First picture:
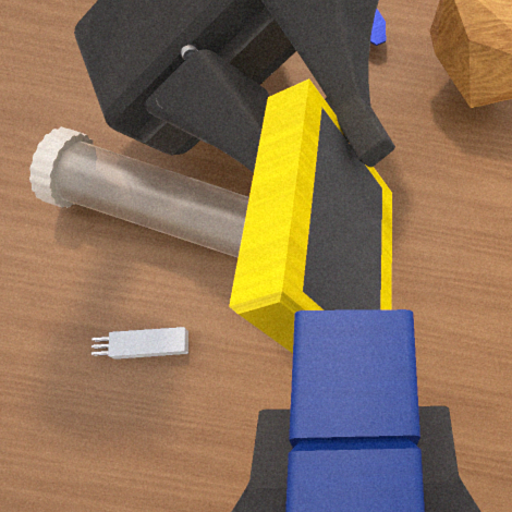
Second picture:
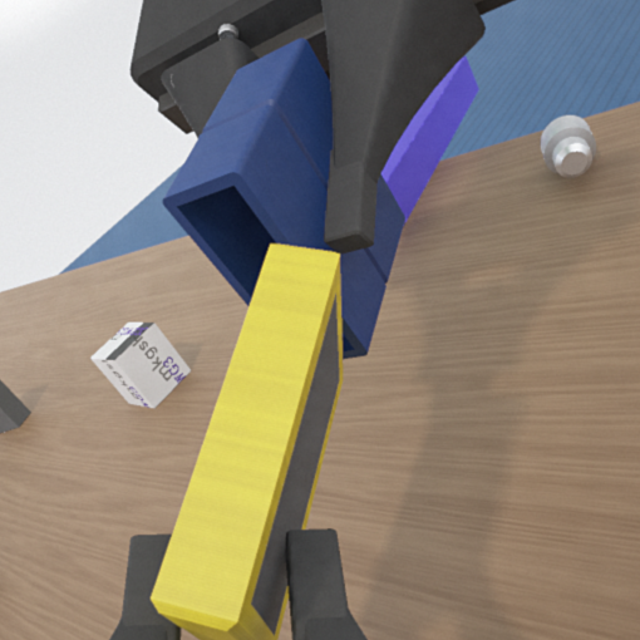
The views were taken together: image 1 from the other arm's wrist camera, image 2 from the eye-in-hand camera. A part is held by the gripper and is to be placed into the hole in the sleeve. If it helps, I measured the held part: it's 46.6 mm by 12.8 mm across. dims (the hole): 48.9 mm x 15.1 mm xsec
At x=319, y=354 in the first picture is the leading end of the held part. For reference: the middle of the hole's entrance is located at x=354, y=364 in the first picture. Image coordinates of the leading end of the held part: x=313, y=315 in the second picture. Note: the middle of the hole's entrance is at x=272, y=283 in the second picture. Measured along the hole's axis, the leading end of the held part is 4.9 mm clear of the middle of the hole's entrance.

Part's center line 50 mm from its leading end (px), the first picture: x=332, y=189
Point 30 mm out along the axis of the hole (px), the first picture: x=353, y=241
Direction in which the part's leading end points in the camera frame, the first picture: [0.00, 0.83, -0.56]
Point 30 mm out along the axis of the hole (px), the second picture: x=226, y=396
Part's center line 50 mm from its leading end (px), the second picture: x=247, y=545
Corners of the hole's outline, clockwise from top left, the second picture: x=176, y=206, x=234, y=185, x=355, y=349, x=301, y=358
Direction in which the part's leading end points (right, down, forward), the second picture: [0.26, -0.87, 0.42]
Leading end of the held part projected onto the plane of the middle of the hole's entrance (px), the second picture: x=319, y=298
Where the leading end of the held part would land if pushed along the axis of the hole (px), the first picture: x=318, y=375

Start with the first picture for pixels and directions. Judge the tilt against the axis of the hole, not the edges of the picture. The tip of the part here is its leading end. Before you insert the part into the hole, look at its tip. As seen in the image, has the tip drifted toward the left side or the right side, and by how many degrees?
The left side, 3 degrees

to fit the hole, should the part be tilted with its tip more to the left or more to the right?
right

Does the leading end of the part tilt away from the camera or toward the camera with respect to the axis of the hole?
Toward

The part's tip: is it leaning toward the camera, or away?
toward

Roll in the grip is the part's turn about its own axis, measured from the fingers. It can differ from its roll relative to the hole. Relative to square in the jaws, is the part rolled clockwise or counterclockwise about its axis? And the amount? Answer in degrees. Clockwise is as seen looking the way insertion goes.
Counterclockwise, 9°

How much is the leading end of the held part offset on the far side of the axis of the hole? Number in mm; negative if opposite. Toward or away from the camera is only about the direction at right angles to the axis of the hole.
7.3

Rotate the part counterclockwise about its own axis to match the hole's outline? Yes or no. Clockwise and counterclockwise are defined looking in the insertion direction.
Yes

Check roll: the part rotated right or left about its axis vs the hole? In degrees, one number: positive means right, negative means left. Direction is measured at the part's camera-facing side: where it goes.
-30

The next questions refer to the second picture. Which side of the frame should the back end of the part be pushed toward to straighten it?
Left

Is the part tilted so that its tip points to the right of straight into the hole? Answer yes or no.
no
